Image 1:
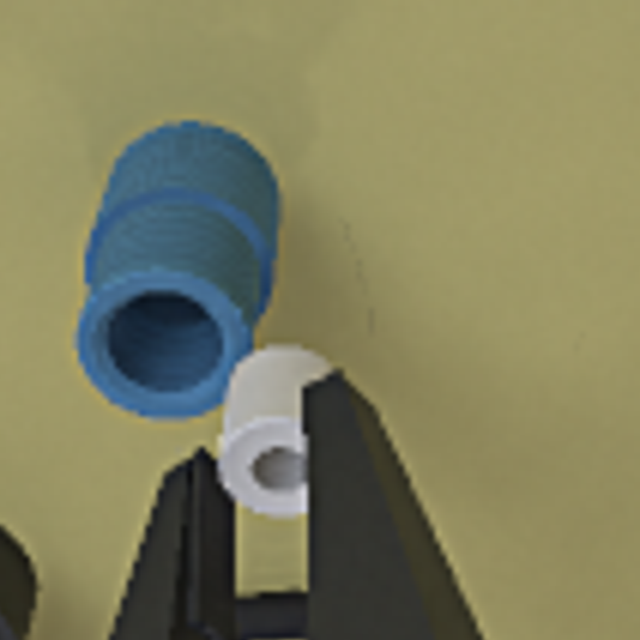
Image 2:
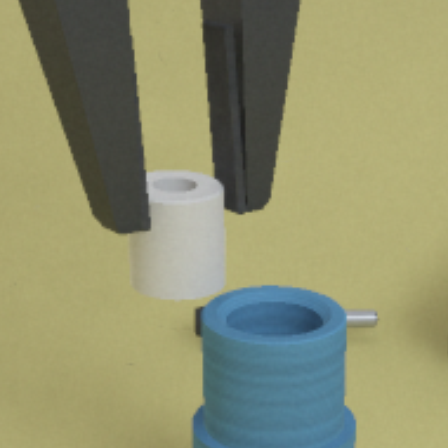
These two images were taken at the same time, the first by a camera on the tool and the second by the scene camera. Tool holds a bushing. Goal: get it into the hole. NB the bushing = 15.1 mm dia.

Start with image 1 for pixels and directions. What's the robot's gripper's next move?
Shift the bushing 16.5 mm to the left and 3.1 mm nearer to the camera. Then guide it straight in.
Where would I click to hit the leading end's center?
[285, 395]
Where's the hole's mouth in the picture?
[163, 349]
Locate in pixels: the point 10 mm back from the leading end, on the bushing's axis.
[282, 439]
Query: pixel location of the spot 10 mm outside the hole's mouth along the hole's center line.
[154, 391]
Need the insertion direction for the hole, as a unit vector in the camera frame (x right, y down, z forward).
[0.10, -0.59, 0.80]
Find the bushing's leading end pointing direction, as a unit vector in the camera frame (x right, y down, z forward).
[0.10, -0.59, 0.80]
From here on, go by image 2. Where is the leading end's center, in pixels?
[178, 281]
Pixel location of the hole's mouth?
[274, 312]
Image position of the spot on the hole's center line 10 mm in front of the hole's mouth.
[274, 254]
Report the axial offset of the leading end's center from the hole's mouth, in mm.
2.3 mm
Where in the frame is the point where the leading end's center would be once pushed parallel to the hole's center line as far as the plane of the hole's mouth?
[178, 294]
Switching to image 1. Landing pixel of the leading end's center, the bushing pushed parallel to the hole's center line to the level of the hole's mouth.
[286, 385]
